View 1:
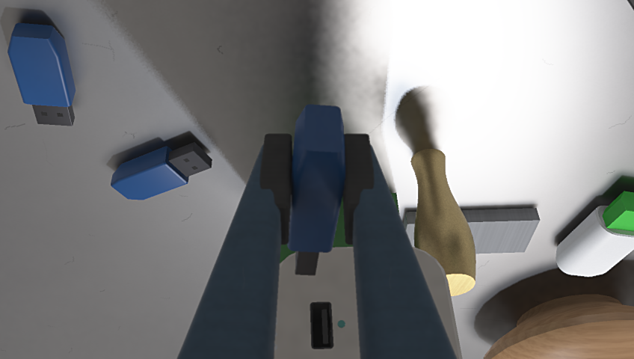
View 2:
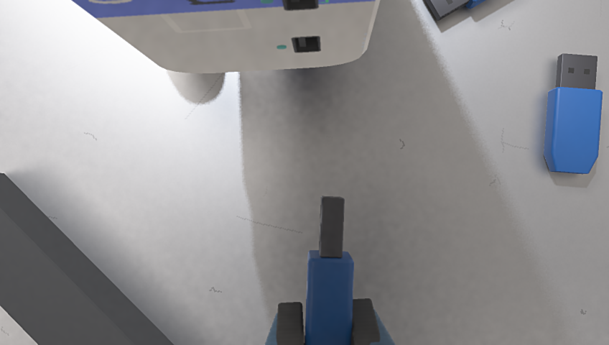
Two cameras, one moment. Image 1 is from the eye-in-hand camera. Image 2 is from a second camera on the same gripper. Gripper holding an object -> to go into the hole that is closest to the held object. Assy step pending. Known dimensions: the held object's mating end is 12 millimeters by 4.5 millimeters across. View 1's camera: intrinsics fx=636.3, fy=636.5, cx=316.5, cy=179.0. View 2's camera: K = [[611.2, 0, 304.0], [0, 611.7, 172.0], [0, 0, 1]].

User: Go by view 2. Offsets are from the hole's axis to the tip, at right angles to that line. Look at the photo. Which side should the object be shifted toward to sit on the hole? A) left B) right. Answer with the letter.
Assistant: A

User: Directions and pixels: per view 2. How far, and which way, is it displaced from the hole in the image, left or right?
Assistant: 3.7 mm right

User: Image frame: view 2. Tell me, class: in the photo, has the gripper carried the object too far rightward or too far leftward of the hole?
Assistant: It has carried it too far rightward.

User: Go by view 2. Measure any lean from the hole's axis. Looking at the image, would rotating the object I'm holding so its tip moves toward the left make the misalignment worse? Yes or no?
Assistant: No

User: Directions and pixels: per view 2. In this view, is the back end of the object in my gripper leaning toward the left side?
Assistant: Yes

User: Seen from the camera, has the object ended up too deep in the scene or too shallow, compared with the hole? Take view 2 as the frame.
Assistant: Too deep

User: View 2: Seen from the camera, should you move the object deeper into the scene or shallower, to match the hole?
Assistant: Shallower
